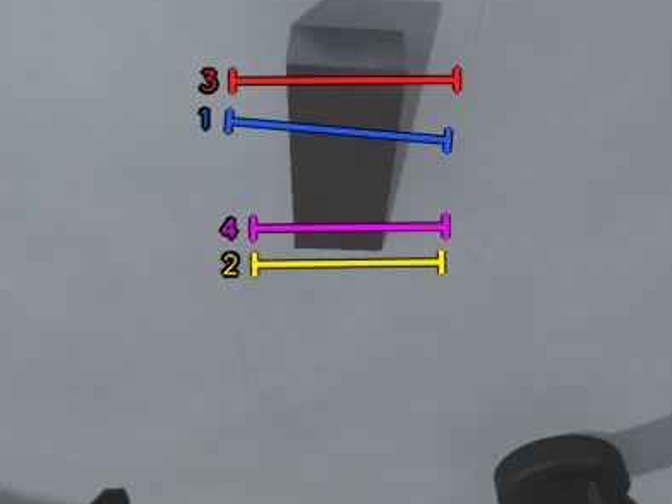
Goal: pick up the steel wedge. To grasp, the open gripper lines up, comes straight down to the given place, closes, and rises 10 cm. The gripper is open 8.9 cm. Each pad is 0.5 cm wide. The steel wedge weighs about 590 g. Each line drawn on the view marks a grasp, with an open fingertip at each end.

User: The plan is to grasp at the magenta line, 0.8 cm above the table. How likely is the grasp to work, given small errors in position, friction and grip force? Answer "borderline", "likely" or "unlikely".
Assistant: unlikely
